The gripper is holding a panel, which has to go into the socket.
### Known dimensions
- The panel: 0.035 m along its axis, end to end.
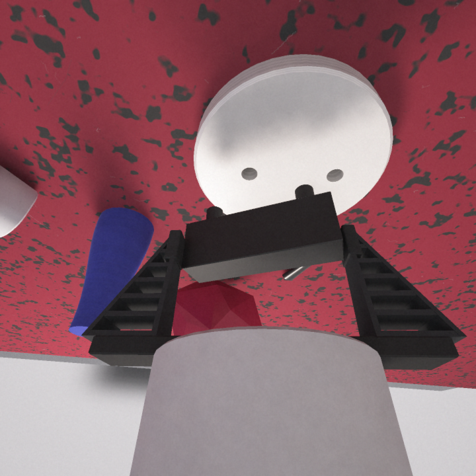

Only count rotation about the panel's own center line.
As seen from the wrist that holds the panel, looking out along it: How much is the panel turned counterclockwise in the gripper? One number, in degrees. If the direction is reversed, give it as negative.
+15
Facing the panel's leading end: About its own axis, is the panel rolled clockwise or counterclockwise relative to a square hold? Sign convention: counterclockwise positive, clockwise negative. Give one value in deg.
-15
